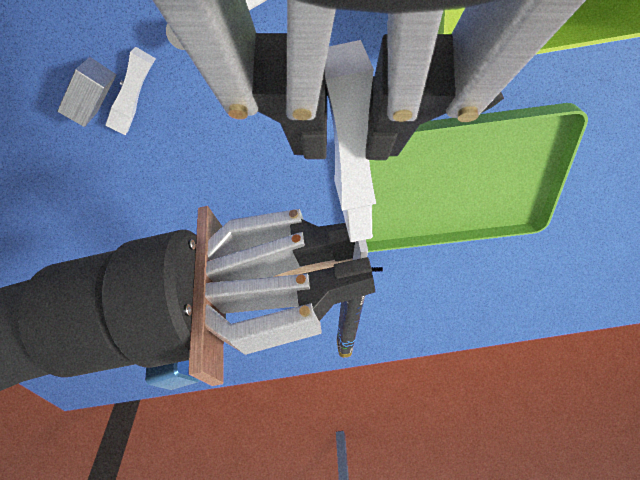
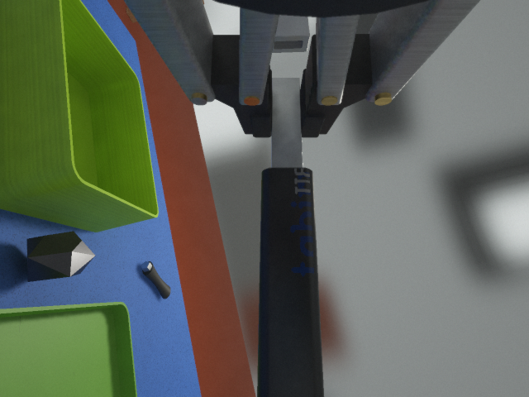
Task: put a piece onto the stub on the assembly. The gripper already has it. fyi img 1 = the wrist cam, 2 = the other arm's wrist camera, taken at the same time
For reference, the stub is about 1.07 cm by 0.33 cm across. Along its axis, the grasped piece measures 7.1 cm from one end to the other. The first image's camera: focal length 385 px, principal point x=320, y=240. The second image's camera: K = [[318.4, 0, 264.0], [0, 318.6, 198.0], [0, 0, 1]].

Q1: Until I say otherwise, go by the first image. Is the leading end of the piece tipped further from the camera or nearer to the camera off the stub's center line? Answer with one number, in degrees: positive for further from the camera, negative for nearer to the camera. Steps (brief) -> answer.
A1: If it were straight, the piece would be seen about 36° from end-on
It's seen about 38° from end-on
Its back end leans 38 - 36 = 2° further from the camera, so its leading end points nearer to the camera
Answer: -2
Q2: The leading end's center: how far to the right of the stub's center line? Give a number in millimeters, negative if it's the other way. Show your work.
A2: Leading end at x=357, y=224, stub at x=362, y=241
Gap along the axis ≈ 14.8 mm
Pushed straight on, it lands at x=354, y=244
Its miss has a component of 7.2 px to the left
Scale that way ≈ 2.26 px/mm
Offset = 7.2 / 2.26 = 3.2 mm
Answer: -3.2
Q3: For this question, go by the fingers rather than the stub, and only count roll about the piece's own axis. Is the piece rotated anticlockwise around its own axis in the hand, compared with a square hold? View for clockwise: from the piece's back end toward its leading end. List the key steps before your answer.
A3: Across its leading end, its midline runs from x=346, y=227 to x=368, y=222
Square in the fingers, that would run from x=346, y=225 to x=368, y=224
So it's rolled about 10° anticlockwise
Answer: Yes
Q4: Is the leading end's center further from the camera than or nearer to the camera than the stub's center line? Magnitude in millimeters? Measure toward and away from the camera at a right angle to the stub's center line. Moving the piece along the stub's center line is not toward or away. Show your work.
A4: The first image: leading end at x=357, y=224, stub at x=362, y=241
The second image: leading end at x=288, y=44, stub at x=285, y=80
Let g be the gap along the axis, d the offset away from the first image's camera, and s the offset to the right in the first image
s ≈ -3.2 mm
In the first image it looks 6.4 mm out along the axis: 0.56 g + 0.83 d + 0.01 s = 6.4
In the second image it looks 13.3 mm out along the axis: 0.73 g - 0.18 d - 0.66 s = 13.3
Solving: g = 14.8 mm, d = -2.2 mm
Answer: Nearer, 2.2 mm
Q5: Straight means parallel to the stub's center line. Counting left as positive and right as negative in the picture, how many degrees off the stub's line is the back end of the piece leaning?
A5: 8°
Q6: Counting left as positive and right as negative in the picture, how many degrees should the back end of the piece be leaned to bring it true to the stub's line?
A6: -8°
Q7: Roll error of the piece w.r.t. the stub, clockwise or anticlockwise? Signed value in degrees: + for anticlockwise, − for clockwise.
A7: 2
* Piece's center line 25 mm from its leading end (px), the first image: x=353, y=181
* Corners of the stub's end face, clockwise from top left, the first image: x=356, y=232, x=363, y=231, x=368, y=251, x=360, y=252
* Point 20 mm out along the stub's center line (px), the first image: x=367, y=214
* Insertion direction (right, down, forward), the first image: [0.00, 0.55, 0.83]
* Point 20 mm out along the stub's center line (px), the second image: x=285, y=43
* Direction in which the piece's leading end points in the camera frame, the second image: [0.05, 0.96, -0.27]
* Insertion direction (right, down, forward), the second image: [-0.01, 0.92, -0.39]
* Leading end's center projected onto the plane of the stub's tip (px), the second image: x=288, y=73
